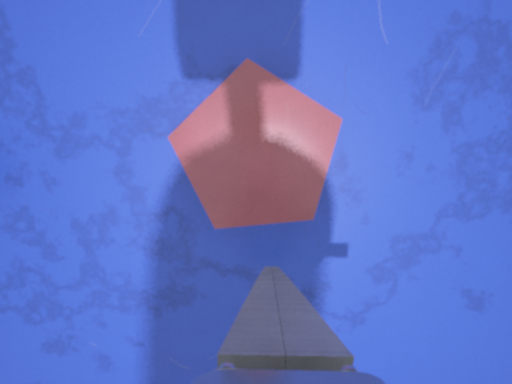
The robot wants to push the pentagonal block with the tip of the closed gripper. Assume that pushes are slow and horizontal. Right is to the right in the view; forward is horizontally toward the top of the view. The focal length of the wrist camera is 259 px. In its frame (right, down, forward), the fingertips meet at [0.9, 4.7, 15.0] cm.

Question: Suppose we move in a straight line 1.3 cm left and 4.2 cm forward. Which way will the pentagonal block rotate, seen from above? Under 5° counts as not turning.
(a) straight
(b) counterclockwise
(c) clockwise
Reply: c
